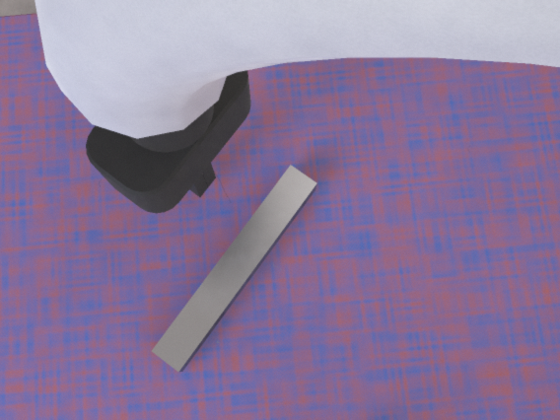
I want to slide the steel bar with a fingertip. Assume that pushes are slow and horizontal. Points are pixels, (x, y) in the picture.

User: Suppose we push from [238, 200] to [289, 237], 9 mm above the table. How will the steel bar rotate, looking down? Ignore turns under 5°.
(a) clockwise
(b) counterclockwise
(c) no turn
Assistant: a
